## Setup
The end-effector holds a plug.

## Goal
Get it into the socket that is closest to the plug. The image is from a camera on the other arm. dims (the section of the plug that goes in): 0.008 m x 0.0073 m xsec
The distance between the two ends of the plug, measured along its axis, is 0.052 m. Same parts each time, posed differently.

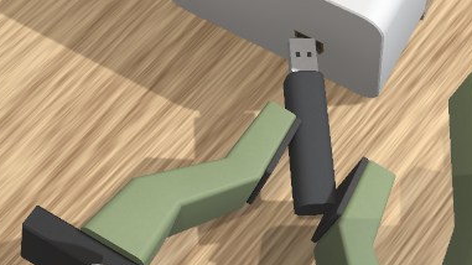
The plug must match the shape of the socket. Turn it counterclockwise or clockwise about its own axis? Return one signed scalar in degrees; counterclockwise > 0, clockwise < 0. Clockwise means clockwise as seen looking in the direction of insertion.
14
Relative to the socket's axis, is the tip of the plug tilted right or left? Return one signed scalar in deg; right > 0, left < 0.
-33
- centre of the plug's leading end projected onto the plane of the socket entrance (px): (303, 36)
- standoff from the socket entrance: 3 mm

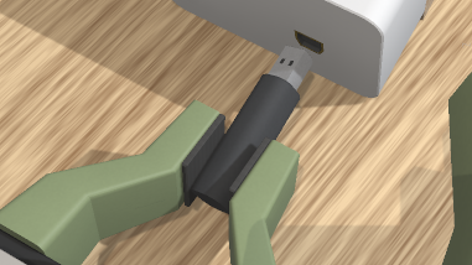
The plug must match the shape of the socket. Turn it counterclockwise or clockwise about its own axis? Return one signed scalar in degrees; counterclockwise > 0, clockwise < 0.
-28
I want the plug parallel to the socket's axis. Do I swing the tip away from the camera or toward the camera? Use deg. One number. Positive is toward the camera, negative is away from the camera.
0
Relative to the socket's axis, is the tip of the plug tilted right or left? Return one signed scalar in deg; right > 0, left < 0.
0
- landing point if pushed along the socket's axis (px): (309, 40)
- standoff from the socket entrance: 5 mm
